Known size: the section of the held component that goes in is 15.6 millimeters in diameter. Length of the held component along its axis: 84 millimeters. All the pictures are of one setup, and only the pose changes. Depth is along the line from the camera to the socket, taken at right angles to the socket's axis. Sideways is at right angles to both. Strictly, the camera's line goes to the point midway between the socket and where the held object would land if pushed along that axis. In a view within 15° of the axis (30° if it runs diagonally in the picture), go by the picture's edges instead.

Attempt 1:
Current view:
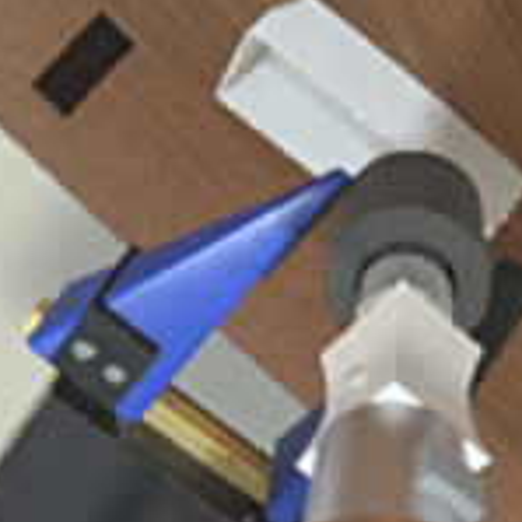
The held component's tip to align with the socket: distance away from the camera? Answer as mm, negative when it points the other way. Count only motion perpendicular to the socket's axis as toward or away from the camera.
0

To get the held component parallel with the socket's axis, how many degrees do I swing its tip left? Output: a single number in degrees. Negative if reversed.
0

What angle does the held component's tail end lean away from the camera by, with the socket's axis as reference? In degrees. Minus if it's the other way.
0
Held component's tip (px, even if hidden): (405, 293)

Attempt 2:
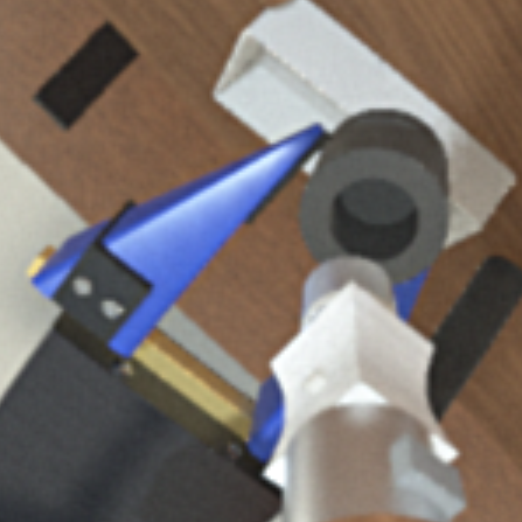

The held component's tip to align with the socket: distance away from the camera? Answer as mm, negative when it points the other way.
-5

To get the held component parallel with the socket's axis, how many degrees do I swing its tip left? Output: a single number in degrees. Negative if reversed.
-7
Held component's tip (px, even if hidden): (347, 295)

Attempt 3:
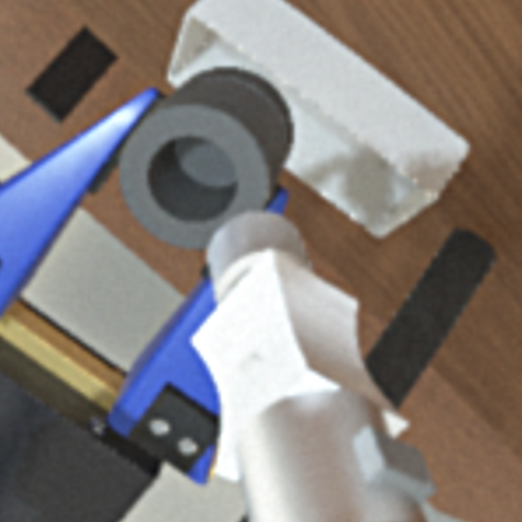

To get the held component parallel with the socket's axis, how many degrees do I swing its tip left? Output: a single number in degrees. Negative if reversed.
-20
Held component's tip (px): (254, 250)

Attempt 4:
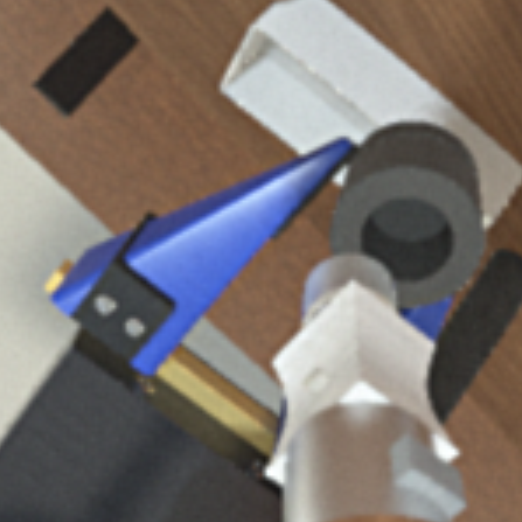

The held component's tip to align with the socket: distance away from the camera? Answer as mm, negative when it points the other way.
-3

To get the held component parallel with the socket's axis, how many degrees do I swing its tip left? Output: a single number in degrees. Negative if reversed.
-7
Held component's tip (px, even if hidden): (349, 293)

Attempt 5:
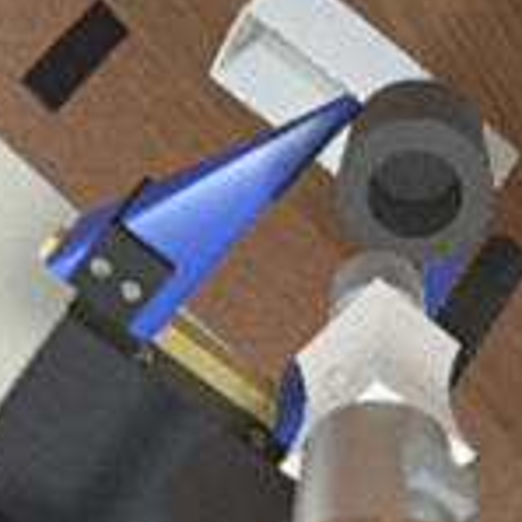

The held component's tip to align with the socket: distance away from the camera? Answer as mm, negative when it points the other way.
-11

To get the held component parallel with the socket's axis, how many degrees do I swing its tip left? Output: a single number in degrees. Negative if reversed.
-3

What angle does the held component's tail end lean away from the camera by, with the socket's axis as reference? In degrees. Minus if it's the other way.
0
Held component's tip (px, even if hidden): (377, 290)
